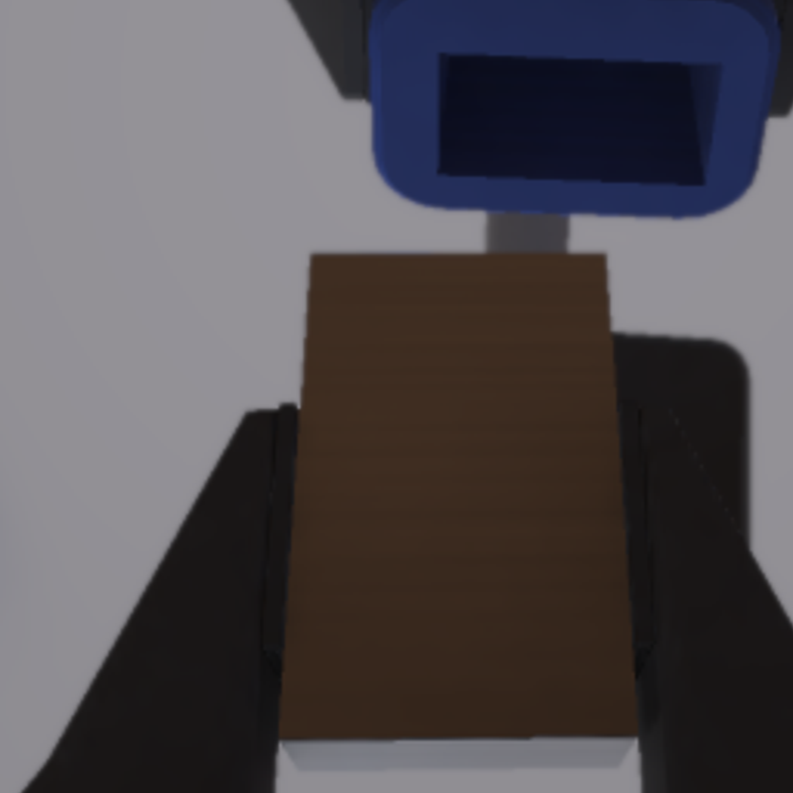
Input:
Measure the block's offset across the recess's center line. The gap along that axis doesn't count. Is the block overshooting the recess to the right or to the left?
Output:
left

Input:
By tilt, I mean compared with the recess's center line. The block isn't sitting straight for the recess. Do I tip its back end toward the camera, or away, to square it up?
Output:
Toward

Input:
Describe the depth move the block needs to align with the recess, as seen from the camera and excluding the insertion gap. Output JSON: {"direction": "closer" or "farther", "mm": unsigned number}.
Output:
{"direction": "closer", "mm": 3.5}

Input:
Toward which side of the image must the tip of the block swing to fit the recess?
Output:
Right

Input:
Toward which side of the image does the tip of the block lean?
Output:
Left

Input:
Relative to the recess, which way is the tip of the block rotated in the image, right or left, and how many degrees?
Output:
Left, 2.5 degrees
